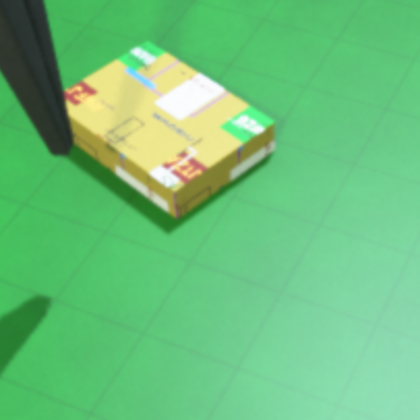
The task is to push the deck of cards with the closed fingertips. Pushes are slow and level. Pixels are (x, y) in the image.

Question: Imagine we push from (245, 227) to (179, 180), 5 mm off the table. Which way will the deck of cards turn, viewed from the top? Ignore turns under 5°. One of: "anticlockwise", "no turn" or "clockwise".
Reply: clockwise
